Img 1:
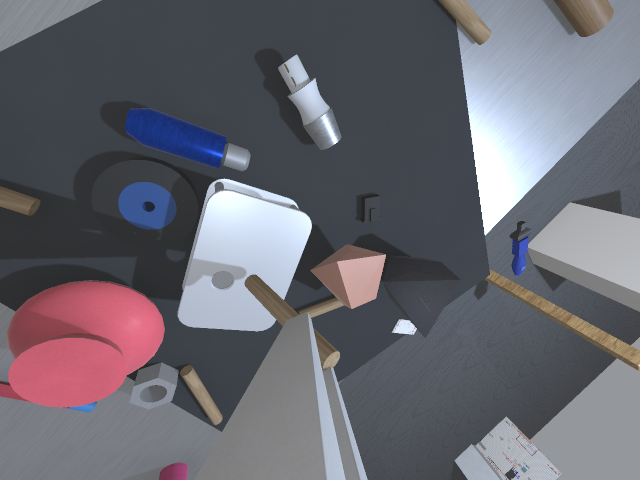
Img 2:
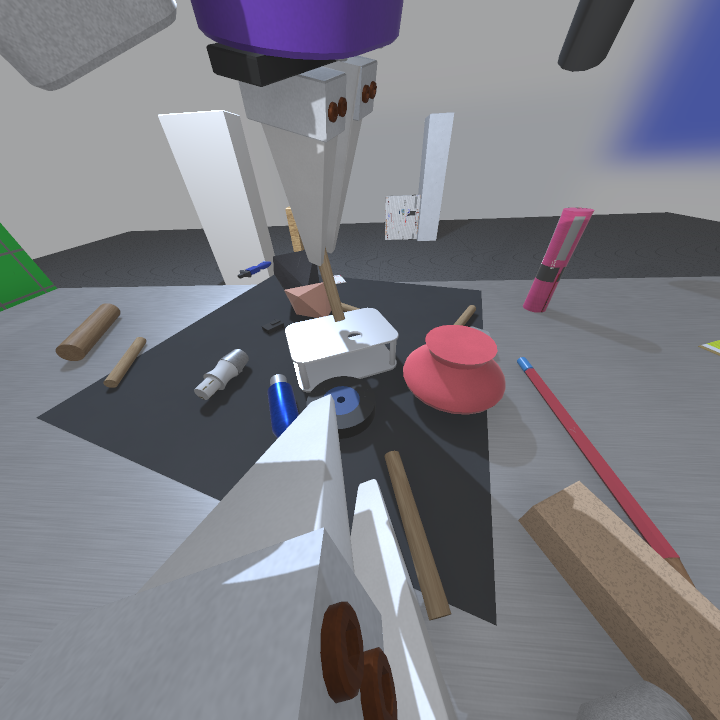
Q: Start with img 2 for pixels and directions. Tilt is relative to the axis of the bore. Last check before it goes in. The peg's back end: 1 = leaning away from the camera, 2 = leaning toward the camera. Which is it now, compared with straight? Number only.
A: 1
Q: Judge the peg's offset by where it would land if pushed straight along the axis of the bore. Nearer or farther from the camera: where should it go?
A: nearer
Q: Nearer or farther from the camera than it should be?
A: farther
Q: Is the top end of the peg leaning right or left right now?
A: Left
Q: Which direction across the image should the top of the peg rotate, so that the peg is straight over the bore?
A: Right
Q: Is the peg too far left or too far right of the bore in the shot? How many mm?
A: Left, 10.5 mm
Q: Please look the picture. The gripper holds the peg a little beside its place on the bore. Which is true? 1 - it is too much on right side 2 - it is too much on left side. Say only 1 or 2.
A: 2
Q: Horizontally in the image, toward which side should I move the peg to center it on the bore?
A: The right.
